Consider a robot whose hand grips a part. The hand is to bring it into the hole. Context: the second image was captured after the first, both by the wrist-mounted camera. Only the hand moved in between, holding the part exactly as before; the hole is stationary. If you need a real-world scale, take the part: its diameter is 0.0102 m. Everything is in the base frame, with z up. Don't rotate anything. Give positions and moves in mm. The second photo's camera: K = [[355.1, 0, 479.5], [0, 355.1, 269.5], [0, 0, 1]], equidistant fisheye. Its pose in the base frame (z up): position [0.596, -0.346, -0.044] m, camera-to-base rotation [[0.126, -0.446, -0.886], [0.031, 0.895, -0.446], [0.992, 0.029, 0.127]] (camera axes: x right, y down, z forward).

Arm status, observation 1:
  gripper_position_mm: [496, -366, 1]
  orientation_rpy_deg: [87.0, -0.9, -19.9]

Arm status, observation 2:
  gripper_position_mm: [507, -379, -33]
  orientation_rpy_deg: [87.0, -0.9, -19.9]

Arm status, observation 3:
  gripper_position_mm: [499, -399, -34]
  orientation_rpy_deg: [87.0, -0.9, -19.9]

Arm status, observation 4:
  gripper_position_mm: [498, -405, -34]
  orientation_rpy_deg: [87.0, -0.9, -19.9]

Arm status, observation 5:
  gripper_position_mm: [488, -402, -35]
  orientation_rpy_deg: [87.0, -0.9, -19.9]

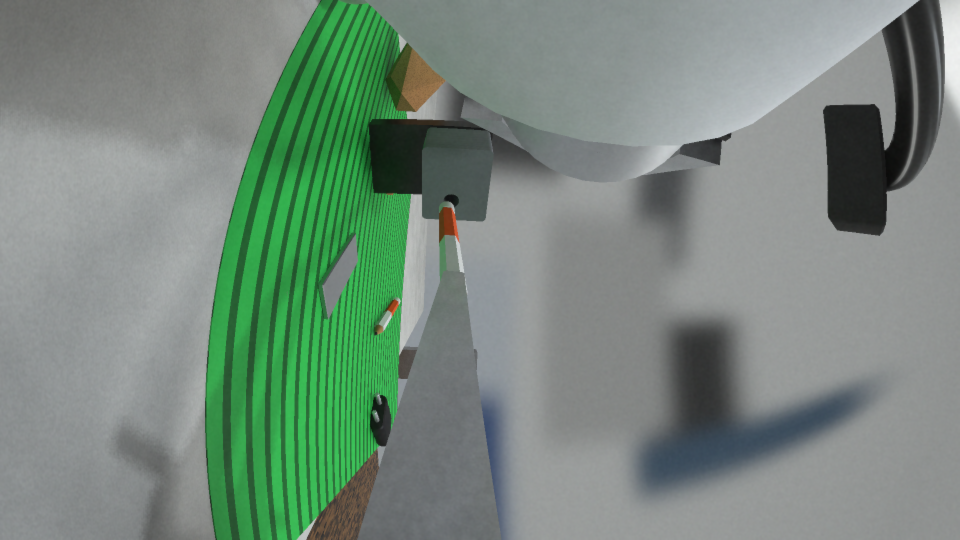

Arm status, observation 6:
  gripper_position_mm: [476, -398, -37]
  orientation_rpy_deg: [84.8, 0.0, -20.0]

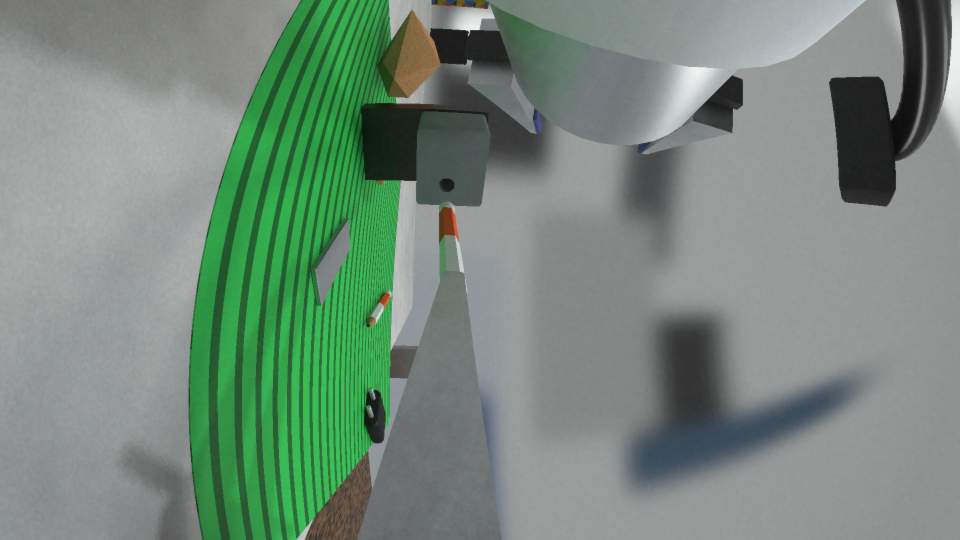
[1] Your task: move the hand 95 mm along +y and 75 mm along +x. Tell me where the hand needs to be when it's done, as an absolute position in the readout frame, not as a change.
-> [551, -303, -37]
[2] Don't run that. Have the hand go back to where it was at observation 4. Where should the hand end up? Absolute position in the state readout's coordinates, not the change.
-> [498, -405, -34]
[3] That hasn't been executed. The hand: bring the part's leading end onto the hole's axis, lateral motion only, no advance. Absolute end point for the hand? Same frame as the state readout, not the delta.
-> [477, -398, -37]
